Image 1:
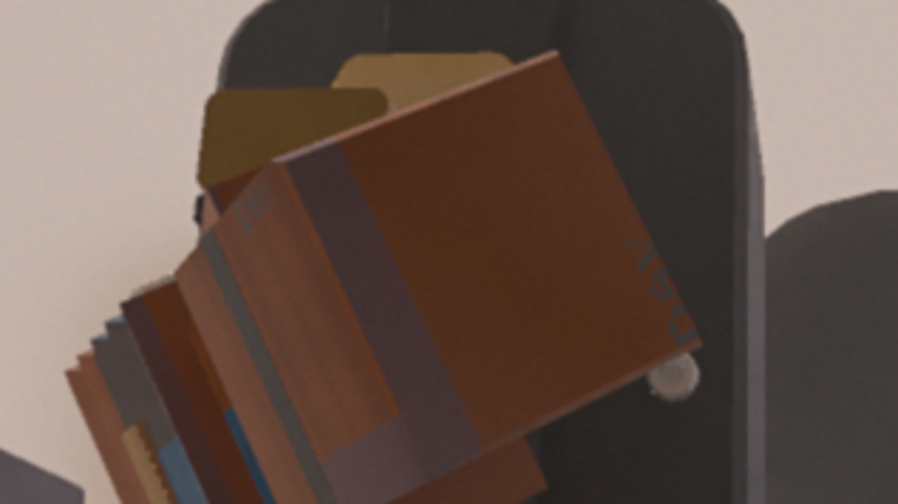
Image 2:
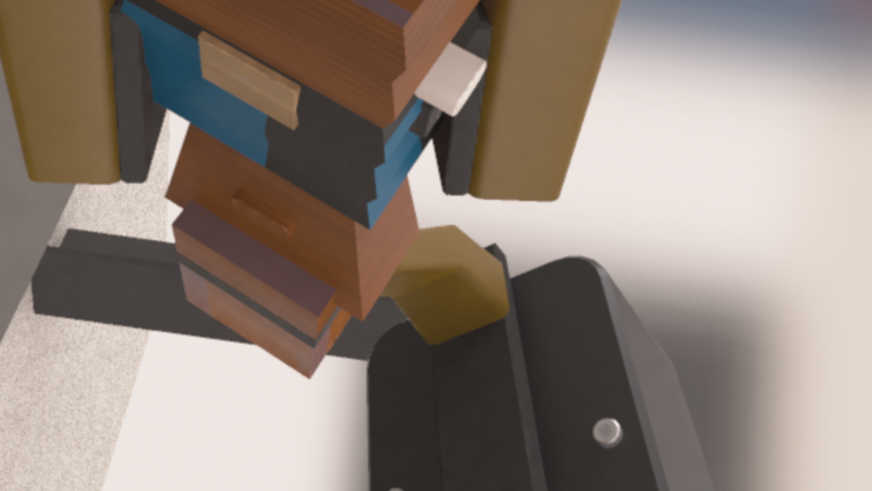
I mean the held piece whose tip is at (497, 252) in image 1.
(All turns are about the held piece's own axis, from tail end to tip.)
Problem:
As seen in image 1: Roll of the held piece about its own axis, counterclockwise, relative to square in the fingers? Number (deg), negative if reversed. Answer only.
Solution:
+31.2
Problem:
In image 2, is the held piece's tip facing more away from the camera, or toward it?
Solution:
Away
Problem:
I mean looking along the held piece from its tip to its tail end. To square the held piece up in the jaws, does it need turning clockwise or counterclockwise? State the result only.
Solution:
Clockwise
